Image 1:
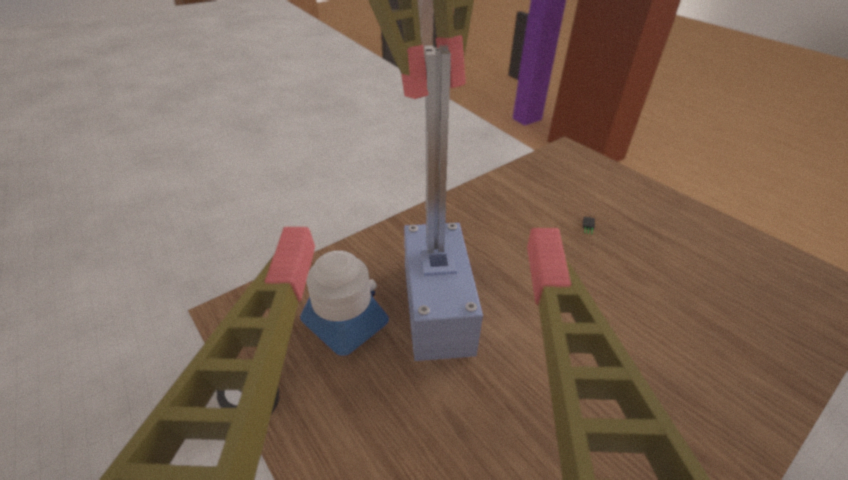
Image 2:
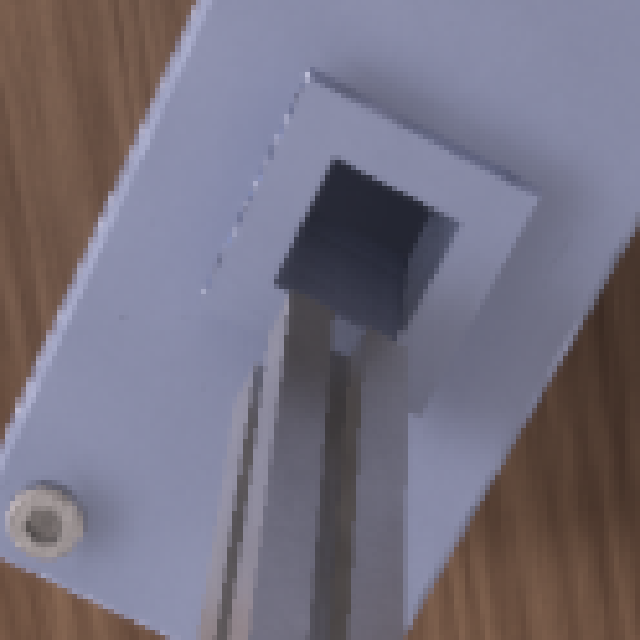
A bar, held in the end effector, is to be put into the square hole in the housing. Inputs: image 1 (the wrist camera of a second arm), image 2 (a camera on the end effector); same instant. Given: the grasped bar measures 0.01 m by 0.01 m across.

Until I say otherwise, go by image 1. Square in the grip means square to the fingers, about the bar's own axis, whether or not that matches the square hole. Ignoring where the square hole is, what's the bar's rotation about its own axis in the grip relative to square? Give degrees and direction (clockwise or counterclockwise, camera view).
27.1° clockwise

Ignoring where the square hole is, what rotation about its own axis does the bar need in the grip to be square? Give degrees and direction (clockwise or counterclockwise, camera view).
27.1° counterclockwise

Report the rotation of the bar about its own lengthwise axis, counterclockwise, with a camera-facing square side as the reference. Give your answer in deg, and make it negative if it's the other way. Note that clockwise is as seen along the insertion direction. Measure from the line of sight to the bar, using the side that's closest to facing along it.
7.3

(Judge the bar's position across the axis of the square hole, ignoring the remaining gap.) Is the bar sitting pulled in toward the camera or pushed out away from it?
Pushed out away from the camera, 9.0 mm.

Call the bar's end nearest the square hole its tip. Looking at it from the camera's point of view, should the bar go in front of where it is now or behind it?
front

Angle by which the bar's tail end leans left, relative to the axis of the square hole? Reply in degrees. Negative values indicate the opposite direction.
1.3

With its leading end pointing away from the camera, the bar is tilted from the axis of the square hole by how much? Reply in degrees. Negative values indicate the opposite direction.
1.8

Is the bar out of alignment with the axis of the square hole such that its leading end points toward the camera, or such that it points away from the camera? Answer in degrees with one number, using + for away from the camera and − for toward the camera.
1.8

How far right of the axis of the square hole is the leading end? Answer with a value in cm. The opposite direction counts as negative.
-0.23

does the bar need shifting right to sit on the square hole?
yes
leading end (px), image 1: (435, 247)
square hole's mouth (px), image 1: (438, 260)
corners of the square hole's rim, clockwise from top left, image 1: (428, 254), (446, 253), (448, 266), (430, 267)
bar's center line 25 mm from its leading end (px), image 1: (435, 215)
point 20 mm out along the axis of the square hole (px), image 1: (439, 234)
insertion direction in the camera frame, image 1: [-0.01, 0.75, 0.66]
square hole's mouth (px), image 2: (366, 253)
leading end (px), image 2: (321, 375)
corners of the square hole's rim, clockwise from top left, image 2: (334, 157), (461, 223), (396, 346), (272, 283)
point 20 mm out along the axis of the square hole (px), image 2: (350, 350)
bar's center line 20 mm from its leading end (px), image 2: (312, 476)
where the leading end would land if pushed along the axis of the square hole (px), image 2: (323, 364)
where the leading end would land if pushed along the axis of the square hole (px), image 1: (435, 249)

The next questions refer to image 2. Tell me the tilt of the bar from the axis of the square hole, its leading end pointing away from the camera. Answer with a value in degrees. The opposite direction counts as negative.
1.1

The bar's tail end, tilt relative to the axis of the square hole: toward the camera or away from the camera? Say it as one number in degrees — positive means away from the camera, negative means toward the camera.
-1.1

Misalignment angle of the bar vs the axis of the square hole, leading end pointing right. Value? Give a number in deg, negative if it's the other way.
-1.9

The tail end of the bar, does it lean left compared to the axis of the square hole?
no
